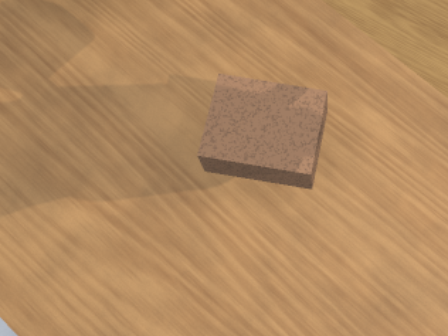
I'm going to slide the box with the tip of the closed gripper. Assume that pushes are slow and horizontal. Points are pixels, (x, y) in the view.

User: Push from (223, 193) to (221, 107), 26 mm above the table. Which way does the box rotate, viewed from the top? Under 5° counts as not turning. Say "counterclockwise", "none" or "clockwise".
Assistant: clockwise
